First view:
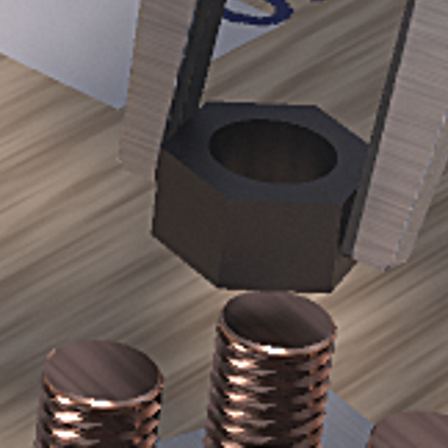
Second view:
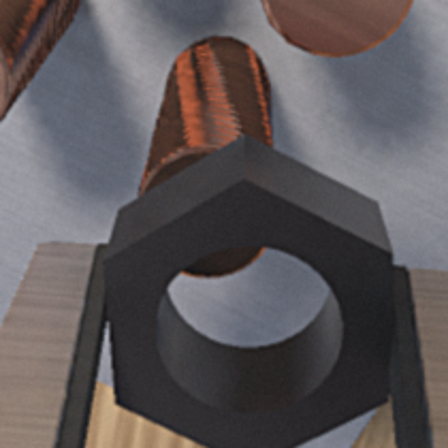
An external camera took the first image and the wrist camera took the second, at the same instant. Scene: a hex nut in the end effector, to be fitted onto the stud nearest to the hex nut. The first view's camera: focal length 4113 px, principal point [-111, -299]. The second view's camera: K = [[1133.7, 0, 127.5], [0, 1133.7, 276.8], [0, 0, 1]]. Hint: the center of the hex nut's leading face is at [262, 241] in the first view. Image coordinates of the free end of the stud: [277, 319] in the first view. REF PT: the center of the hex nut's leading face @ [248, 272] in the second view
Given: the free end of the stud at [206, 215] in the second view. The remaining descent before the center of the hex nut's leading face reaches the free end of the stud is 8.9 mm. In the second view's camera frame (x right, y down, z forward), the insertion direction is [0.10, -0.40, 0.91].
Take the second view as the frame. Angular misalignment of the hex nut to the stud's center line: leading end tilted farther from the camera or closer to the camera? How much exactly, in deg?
0°
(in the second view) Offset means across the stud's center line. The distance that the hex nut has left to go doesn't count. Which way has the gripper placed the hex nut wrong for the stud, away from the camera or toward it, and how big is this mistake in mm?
Away from the camera, 2.6 mm.
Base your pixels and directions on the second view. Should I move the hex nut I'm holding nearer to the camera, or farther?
I should move it nearer.
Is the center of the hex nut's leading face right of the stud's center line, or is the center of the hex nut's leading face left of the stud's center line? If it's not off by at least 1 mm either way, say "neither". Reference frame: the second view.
right
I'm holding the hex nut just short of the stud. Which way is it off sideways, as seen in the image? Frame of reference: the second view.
Right.
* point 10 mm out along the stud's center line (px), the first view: [285, 253]
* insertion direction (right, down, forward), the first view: [-0.07, 0.92, 0.40]
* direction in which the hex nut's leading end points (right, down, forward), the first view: [-0.07, 0.92, 0.40]
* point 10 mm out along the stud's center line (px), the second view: [202, 251]
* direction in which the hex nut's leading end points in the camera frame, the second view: [0.10, -0.40, 0.91]
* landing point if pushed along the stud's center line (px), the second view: [248, 240]
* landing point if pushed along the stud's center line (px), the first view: [255, 299]
